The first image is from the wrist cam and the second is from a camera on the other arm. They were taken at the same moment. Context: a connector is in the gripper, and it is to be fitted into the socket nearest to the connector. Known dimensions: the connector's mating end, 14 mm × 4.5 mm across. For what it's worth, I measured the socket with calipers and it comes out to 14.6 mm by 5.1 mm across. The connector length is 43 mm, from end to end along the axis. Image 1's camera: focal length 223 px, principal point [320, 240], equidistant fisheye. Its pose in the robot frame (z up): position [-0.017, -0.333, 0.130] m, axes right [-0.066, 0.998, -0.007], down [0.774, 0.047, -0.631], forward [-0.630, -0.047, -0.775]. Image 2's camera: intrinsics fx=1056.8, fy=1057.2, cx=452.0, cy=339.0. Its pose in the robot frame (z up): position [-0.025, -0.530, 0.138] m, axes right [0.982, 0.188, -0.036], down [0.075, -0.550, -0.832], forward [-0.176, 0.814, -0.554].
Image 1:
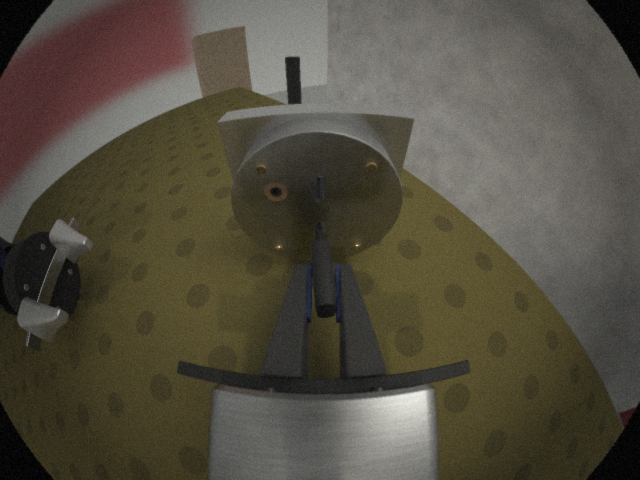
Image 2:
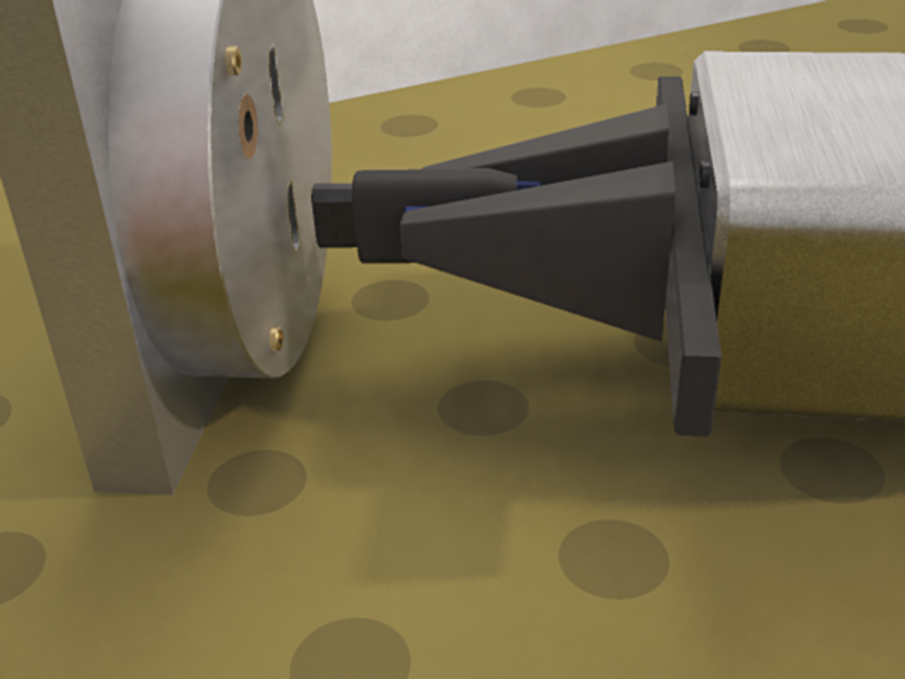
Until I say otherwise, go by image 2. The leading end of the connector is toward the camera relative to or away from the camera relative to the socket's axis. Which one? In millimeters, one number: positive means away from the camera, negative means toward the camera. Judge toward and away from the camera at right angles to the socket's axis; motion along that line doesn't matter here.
-0.1

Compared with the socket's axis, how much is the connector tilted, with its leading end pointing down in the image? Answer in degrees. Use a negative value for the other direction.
2

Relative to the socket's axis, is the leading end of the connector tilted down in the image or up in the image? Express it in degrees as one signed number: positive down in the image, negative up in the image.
2

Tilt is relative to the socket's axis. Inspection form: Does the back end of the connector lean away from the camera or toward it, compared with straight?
The back end leans 3° away from the camera.

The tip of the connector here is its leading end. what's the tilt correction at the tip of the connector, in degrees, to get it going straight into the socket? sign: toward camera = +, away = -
-3°

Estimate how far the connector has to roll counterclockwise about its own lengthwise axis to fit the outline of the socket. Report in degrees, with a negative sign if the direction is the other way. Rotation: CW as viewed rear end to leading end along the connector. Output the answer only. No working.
0
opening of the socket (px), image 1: [319, 231]
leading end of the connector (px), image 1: [319, 237]
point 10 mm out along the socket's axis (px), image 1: [319, 245]
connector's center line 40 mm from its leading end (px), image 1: [325, 306]
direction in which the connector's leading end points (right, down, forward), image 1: [-0.07, -0.77, 0.63]
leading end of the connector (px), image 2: [315, 218]
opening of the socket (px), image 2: [292, 218]
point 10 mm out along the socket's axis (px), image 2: [339, 219]
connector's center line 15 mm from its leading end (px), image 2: [385, 217]
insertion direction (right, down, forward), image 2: [-0.99, -0.03, 0.10]
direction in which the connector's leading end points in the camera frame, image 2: [-1.00, 0.01, 0.06]
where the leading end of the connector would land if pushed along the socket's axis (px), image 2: [292, 217]
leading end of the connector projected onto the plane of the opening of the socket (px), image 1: [319, 231]
